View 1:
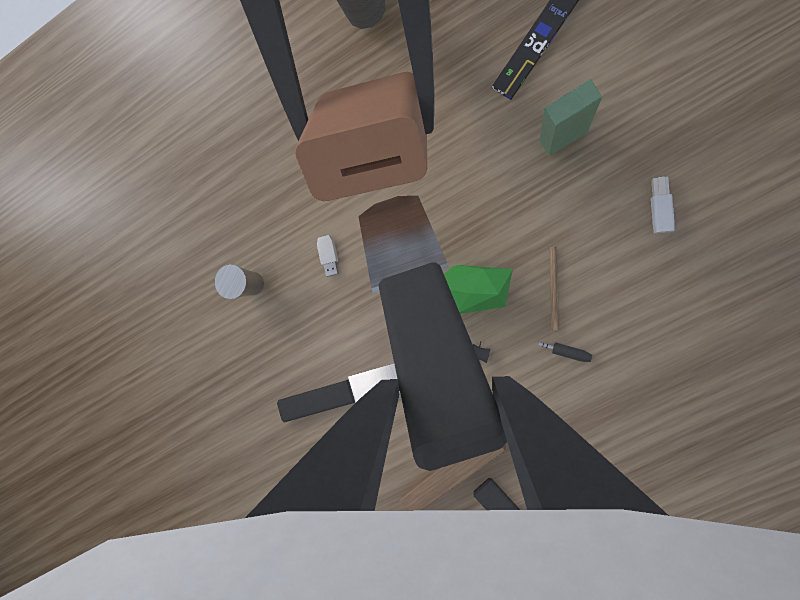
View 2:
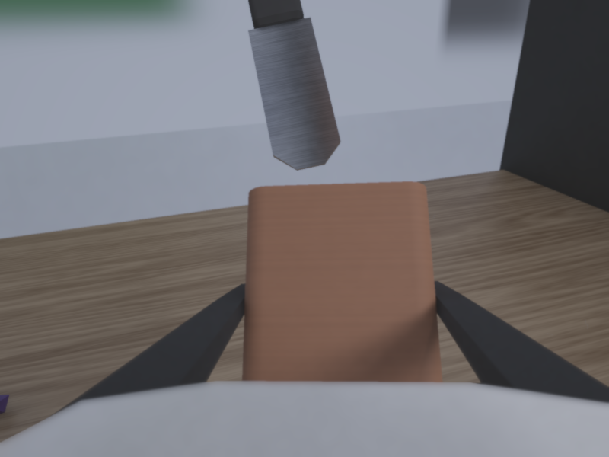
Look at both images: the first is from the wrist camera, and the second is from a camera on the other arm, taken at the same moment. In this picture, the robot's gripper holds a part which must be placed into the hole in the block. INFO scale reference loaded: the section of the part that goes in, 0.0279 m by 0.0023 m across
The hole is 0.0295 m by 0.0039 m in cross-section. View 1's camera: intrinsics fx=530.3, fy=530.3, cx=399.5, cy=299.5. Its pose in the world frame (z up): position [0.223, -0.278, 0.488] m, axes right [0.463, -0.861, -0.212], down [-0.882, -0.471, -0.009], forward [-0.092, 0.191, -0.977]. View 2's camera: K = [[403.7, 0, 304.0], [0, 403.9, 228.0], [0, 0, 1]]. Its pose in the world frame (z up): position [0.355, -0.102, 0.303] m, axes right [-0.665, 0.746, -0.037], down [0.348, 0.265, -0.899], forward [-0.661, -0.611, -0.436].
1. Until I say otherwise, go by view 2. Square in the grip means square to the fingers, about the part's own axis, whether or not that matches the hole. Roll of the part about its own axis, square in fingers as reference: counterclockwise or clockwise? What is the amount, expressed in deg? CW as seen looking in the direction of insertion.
Counterclockwise, 12 degrees
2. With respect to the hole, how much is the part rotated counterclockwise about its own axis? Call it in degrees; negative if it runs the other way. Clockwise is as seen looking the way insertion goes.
+2
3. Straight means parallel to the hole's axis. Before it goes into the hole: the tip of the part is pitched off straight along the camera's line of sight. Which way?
Away from the lens
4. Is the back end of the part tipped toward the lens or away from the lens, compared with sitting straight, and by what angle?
Toward the lens, 2°
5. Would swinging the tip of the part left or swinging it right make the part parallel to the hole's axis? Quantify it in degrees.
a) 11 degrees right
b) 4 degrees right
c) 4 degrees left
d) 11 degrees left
d
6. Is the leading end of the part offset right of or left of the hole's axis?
Left
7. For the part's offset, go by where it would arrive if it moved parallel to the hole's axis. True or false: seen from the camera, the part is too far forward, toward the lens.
False
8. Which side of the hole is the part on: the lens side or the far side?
the far side
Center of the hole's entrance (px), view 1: x=370, y=166
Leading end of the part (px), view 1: x=386, y=201
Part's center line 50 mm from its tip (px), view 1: x=402, y=254
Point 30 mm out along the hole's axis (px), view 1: x=365, y=196
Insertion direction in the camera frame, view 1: [0.04, -0.63, 0.78]
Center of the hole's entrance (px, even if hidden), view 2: x=326, y=202
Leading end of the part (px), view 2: x=310, y=167
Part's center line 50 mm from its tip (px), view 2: x=287, y=59
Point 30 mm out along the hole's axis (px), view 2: x=324, y=128
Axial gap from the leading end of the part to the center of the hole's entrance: 18.5 mm
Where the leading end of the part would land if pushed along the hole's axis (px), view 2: x=311, y=211
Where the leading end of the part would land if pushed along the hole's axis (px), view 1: x=388, y=182
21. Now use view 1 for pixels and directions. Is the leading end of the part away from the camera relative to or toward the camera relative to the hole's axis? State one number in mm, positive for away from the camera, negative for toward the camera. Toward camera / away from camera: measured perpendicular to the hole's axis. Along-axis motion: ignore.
+6.6
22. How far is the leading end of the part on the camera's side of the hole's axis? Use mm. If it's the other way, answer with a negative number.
-6.6
